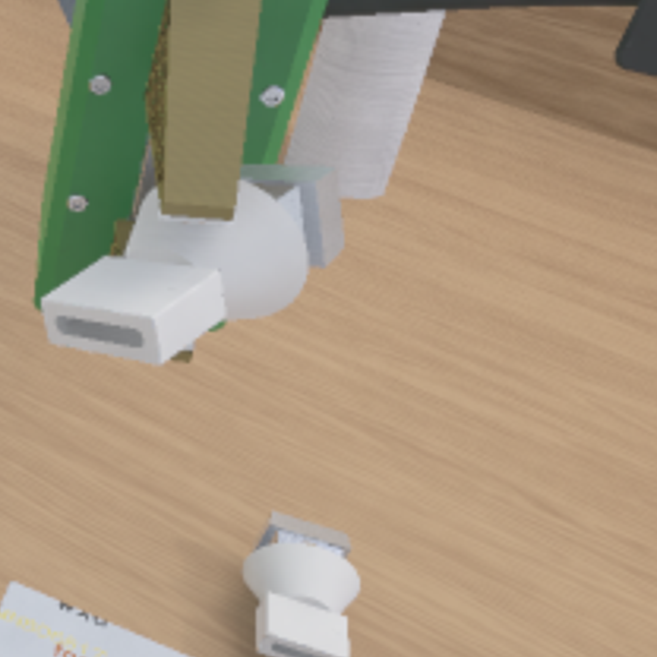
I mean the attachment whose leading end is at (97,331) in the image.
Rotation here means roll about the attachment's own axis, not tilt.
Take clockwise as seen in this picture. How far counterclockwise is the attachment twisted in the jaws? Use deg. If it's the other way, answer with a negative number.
21.7
